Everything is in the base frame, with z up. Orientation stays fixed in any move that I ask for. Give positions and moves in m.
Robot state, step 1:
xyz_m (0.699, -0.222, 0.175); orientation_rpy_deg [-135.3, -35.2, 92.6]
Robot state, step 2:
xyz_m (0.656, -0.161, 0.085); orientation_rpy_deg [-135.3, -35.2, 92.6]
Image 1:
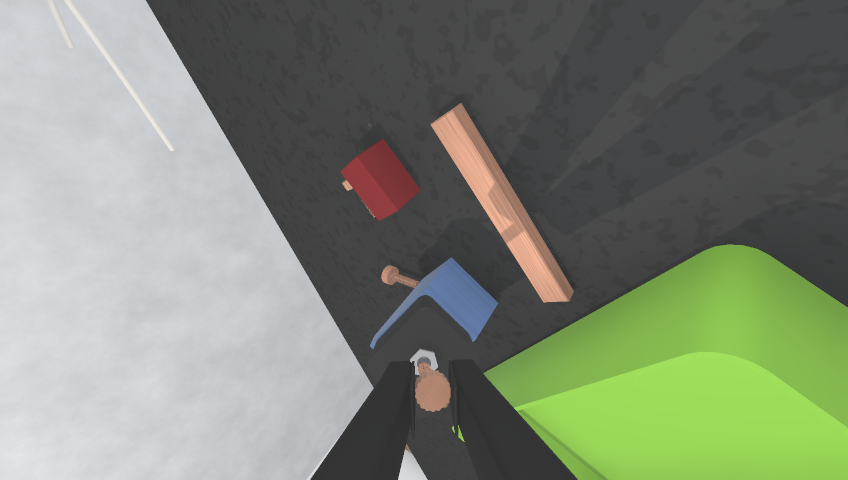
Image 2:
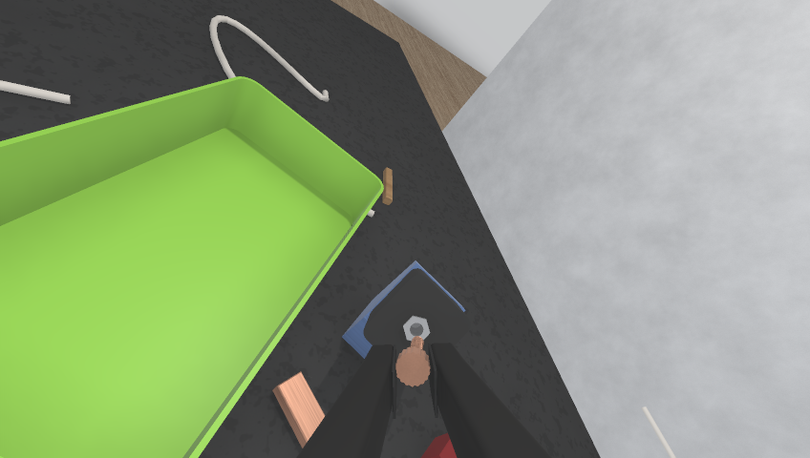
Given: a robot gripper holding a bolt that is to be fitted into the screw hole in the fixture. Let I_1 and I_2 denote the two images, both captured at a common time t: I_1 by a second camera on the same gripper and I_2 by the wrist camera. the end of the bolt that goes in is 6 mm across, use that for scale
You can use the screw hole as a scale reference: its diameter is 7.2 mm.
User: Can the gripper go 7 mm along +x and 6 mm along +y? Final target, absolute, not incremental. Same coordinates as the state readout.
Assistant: (0.663, -0.155, 0.085)

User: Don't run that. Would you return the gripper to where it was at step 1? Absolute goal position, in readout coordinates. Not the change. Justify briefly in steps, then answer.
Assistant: Now at (0.656, -0.161, 0.085)
Move by (0.043, -0.061, 0.090)
x: 0.656 + 0.043 = 0.699
y: -0.161 - 0.061 = -0.222
z: 0.085 + 0.090 = 0.175
Answer: (0.699, -0.222, 0.175)
